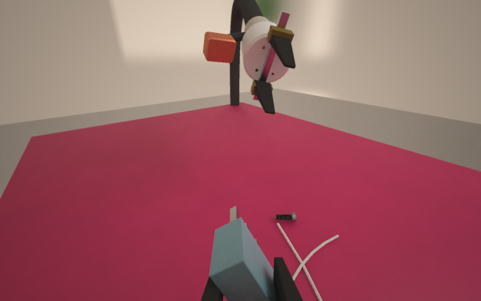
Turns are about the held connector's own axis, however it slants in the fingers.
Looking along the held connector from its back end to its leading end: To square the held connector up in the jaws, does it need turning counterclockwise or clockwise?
Clockwise
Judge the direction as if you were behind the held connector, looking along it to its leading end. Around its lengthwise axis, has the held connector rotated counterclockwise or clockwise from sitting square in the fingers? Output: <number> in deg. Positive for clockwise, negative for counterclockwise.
-28
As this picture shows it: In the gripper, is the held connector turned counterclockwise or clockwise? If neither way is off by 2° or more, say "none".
Counterclockwise
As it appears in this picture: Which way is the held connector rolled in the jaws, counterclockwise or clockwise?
Counterclockwise
